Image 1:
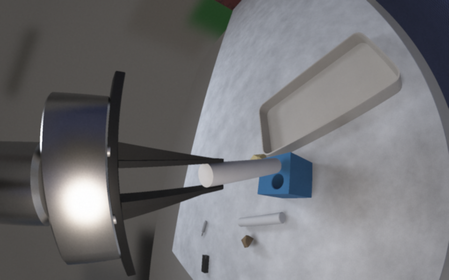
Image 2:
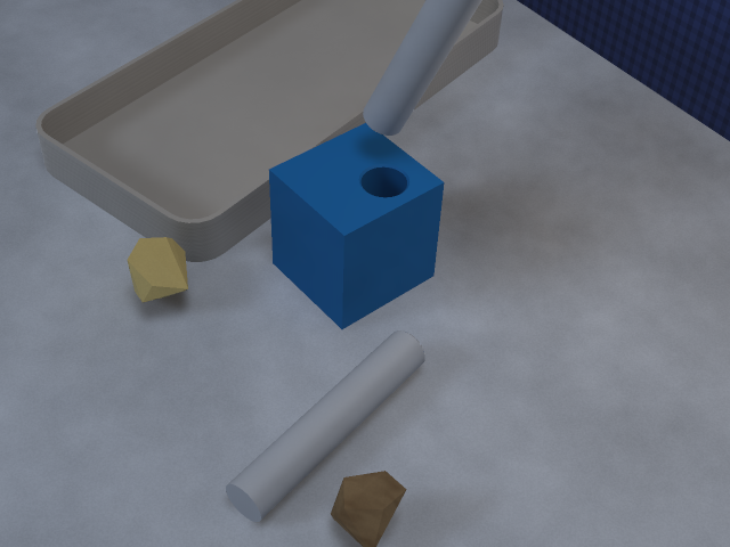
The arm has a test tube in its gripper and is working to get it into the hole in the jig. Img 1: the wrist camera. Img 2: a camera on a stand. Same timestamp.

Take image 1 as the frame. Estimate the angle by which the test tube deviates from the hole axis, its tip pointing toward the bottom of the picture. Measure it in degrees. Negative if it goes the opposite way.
-15
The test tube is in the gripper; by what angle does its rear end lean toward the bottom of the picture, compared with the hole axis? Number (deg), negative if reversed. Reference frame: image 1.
+15
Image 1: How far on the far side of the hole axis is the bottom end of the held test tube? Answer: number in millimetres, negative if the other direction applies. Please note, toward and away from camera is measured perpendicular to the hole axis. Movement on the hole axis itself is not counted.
-4.9
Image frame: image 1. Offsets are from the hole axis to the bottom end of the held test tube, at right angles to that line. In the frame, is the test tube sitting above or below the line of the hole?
Above
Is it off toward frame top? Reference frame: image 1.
Yes
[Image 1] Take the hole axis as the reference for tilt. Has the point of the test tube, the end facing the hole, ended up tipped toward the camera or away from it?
Away from it
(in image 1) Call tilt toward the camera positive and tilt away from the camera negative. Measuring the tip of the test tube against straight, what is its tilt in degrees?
-17°
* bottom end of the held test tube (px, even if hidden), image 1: (275, 165)
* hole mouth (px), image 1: (277, 181)
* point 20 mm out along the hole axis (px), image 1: (266, 178)
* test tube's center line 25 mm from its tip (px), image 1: (263, 167)
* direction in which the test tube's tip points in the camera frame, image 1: [0.73, 0.02, 0.69]
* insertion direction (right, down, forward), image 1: [0.84, 0.30, 0.46]
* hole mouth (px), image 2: (384, 180)
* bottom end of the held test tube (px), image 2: (381, 120)
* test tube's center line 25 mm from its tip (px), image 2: (406, 79)
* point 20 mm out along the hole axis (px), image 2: (386, 142)
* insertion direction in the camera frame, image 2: [-0.03, 0.70, 0.72]
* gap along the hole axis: 17.3 mm
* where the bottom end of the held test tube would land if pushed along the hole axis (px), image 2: (380, 153)
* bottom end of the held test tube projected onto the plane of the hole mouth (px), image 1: (284, 168)
